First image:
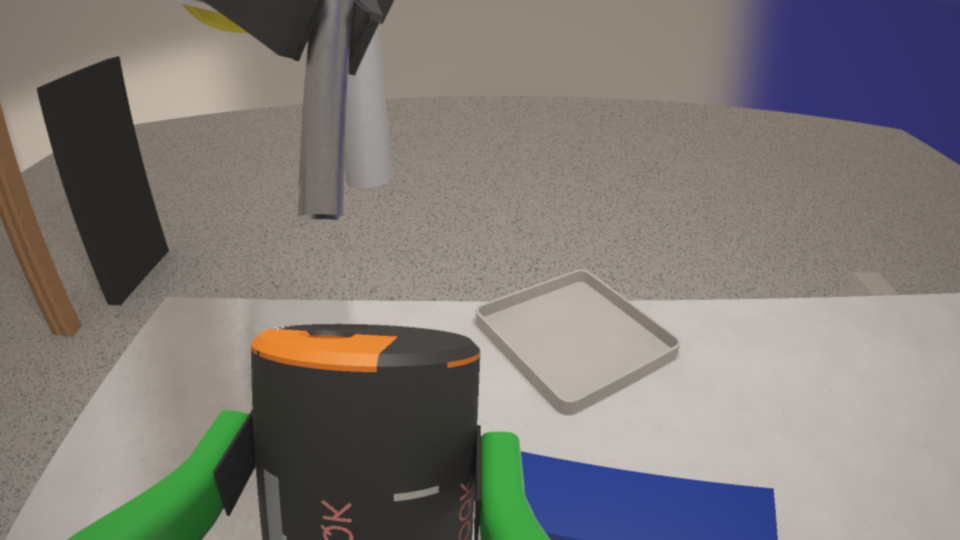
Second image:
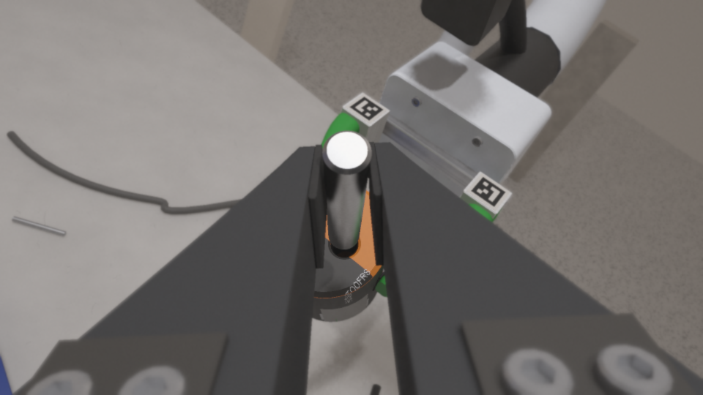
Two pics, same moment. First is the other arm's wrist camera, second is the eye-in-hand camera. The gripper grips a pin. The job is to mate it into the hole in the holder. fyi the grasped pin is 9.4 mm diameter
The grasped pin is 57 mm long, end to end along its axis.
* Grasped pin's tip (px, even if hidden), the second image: (343, 235)

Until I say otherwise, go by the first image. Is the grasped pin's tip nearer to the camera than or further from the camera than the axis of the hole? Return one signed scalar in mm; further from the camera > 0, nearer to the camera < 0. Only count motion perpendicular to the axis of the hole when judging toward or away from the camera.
4.1

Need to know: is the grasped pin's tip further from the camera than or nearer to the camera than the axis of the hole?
Further
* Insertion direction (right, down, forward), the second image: [0.01, 0.40, 0.92]
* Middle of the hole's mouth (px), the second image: (344, 243)

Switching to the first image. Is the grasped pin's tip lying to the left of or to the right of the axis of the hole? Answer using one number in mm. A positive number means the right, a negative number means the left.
-2.0

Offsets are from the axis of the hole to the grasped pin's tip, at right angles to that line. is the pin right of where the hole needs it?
no
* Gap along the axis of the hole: 22.4 mm

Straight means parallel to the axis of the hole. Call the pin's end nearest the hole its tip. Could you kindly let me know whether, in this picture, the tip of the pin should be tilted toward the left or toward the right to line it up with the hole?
The tip should be tilted toward the left.

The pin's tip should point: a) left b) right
a
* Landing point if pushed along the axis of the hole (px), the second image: (345, 256)
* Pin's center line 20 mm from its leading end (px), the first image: (323, 126)
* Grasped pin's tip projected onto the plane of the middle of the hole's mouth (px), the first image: (316, 331)
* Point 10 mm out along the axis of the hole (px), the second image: (343, 234)
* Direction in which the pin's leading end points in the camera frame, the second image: [-0.03, 0.36, 0.93]

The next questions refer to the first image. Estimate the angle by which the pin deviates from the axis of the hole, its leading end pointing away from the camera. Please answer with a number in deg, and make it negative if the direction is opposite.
-1
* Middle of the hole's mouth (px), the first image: (326, 334)
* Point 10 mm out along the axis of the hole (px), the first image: (328, 283)
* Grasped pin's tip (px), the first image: (320, 221)

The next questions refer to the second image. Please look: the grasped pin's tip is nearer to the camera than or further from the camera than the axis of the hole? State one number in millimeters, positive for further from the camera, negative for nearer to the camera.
-4.5

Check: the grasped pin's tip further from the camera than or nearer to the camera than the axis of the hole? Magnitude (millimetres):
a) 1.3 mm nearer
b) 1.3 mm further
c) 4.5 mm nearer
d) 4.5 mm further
c
